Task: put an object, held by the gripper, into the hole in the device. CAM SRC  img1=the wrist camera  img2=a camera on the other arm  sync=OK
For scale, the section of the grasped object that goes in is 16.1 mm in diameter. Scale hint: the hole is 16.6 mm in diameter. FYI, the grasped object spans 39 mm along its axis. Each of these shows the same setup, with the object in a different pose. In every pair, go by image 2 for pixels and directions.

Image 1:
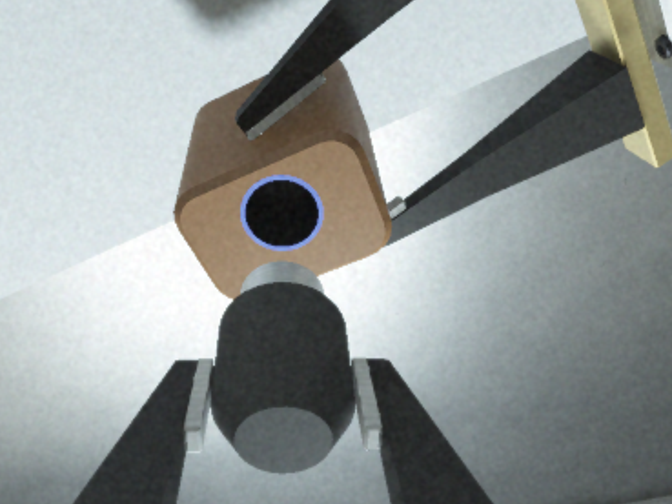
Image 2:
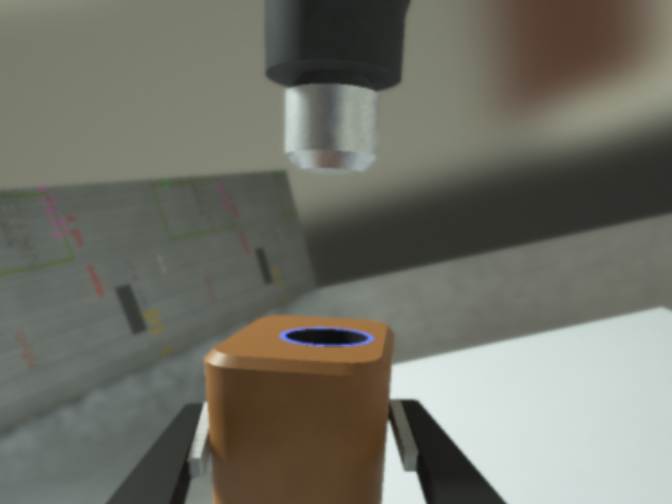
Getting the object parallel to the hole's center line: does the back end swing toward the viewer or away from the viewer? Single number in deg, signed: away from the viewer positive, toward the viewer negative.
0
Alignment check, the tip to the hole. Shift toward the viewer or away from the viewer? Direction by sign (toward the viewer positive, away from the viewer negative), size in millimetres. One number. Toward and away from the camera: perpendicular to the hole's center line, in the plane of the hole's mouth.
0
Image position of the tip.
(331, 171)
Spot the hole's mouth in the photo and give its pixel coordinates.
(326, 336)
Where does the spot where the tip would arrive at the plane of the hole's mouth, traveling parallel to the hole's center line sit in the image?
(326, 336)

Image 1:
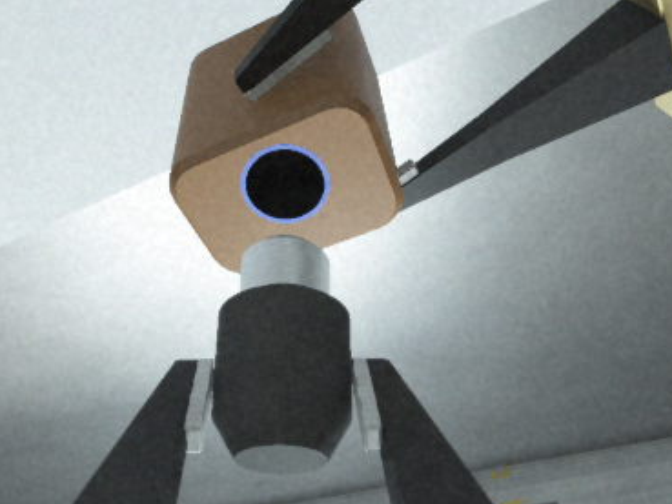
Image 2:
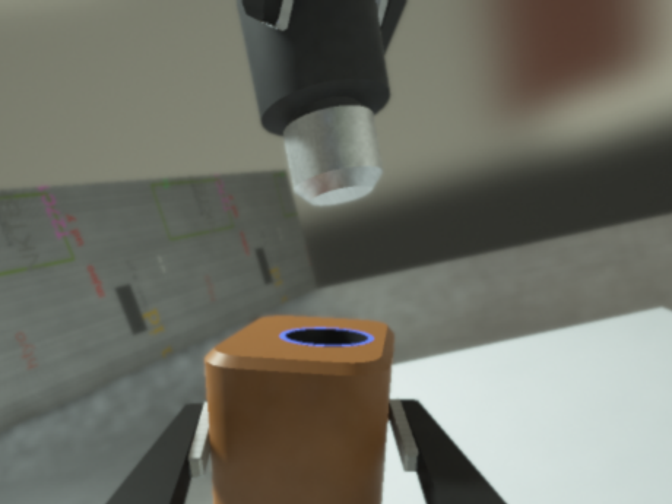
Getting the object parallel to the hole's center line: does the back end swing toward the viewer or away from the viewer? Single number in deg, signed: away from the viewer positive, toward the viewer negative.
-10
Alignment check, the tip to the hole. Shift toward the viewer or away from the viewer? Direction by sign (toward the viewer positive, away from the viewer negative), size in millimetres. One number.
-1
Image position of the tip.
(341, 196)
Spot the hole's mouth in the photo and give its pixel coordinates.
(326, 336)
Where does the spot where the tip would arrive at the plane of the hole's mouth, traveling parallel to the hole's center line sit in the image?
(336, 337)

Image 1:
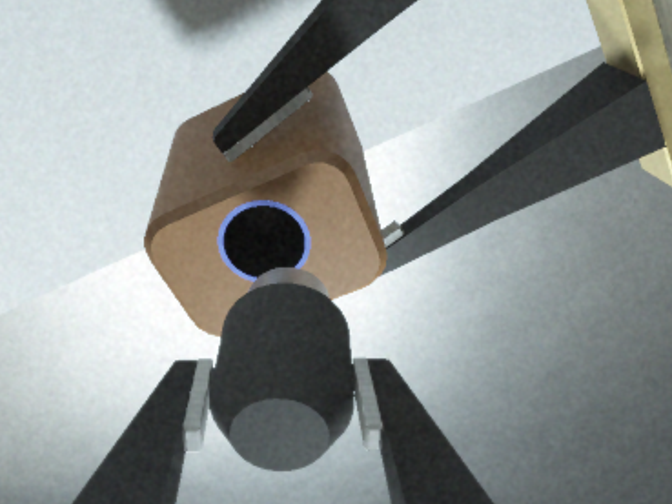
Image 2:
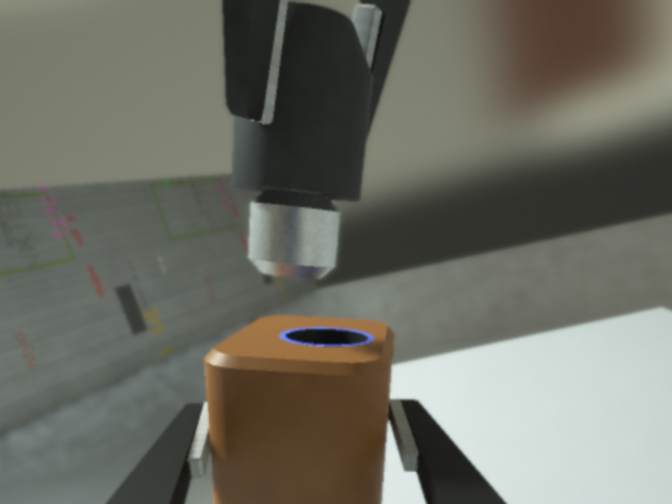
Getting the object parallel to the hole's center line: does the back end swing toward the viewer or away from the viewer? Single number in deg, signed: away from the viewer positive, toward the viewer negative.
-1
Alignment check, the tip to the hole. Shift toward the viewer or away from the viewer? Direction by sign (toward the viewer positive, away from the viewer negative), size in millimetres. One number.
-1
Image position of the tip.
(291, 274)
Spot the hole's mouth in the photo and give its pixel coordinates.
(326, 336)
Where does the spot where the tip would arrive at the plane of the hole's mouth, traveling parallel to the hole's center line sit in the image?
(291, 336)

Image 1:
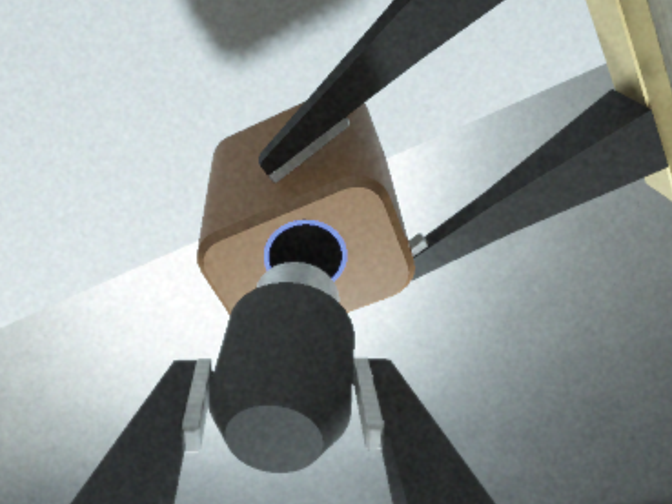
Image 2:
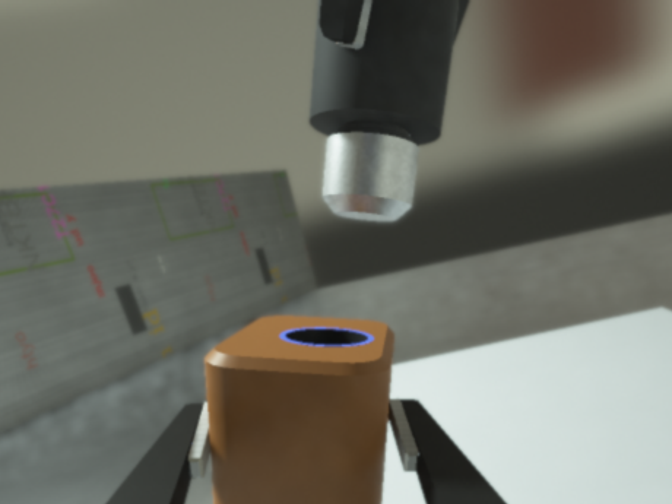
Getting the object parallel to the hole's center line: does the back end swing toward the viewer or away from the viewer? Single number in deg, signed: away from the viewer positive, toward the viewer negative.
-5
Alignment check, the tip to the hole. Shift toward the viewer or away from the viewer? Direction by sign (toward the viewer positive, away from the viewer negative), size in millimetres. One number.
-1
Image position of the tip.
(365, 216)
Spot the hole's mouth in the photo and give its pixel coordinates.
(326, 336)
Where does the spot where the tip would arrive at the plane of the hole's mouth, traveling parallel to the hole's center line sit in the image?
(359, 339)
